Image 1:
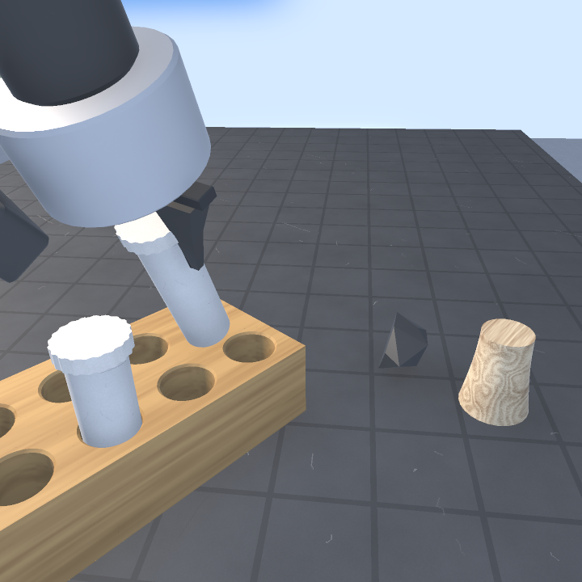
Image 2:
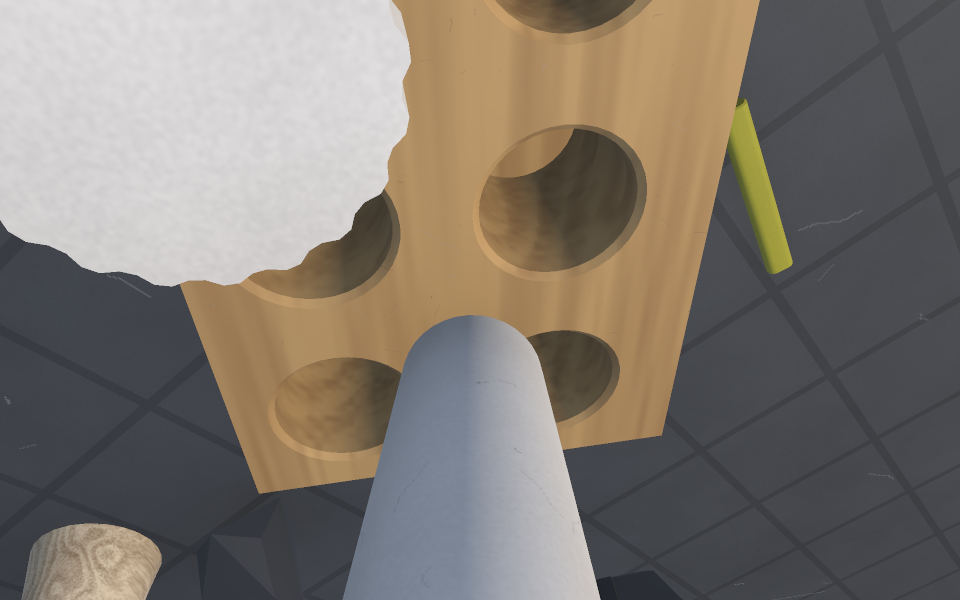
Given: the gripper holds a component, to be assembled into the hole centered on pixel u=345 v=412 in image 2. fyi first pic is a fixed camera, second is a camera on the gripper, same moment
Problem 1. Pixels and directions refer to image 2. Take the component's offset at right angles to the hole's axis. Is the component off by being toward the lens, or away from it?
Toward the lens, 10.7 mm.
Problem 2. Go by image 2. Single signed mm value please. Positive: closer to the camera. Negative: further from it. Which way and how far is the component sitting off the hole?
10.7
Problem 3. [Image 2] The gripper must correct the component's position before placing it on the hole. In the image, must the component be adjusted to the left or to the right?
To the left
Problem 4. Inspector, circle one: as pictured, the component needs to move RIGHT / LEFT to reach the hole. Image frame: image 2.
Left
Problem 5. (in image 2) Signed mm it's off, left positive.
-27.3 mm
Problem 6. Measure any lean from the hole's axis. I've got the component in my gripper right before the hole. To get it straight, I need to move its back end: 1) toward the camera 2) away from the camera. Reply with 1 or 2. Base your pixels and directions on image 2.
2
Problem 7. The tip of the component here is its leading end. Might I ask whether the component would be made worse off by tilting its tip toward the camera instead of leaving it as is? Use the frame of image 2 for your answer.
No
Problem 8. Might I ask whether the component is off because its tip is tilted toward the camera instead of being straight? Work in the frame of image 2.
No
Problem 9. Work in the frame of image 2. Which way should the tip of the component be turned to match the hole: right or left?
Left
